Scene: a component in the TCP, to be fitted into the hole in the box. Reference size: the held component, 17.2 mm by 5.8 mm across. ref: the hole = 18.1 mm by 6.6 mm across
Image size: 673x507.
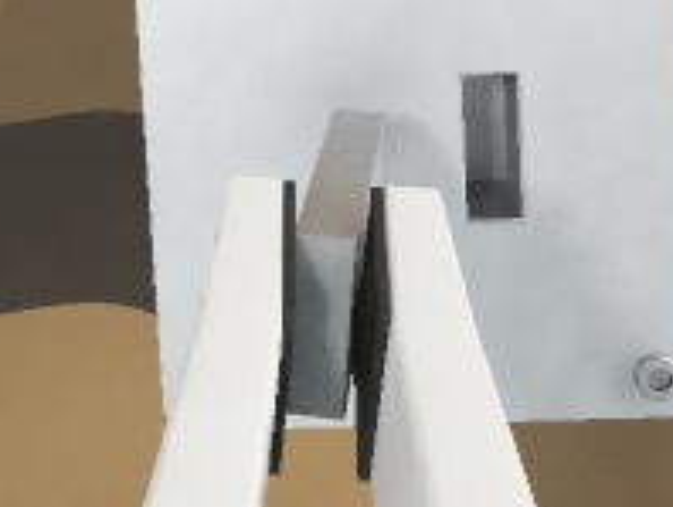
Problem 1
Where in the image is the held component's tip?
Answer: (353, 183)
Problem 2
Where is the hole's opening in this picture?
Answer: (491, 148)
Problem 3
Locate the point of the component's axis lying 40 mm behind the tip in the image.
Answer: (327, 294)
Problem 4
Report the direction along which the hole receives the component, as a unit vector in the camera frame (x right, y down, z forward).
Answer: [0.10, -0.17, 0.98]
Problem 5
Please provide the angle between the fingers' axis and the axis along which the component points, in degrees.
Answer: 22°
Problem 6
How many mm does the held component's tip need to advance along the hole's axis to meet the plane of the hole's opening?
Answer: Can't tell exactly from nearly end-on: roughly 15 to 41 mm. A look from the side would settle it.
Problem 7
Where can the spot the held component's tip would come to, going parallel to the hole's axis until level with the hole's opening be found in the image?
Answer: (351, 146)
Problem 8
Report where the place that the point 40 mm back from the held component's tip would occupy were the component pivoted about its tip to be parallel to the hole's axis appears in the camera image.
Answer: (360, 287)
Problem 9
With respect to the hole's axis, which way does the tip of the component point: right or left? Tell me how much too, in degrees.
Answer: Right, 4°
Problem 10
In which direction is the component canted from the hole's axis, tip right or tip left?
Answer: Right
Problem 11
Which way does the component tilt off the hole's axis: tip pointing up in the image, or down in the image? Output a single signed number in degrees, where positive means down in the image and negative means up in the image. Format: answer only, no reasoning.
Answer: -1
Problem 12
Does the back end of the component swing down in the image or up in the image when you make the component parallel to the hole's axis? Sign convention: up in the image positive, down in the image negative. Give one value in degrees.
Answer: +1
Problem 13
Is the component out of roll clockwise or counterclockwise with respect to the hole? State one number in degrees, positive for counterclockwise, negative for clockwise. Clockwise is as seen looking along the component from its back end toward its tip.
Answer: -7
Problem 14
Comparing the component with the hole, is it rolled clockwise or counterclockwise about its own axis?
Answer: Clockwise
